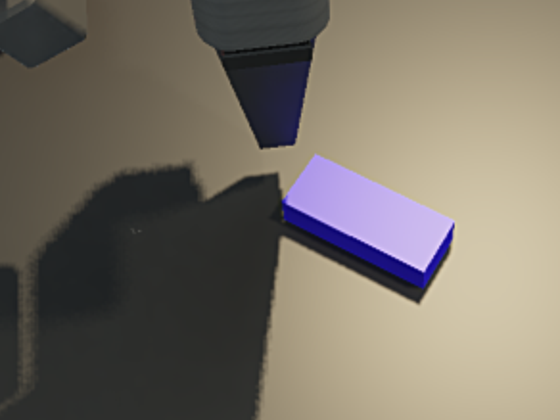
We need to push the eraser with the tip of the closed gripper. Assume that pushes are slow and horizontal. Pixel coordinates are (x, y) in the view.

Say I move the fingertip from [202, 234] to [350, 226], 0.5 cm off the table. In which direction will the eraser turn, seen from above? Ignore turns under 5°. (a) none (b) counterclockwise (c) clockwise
c
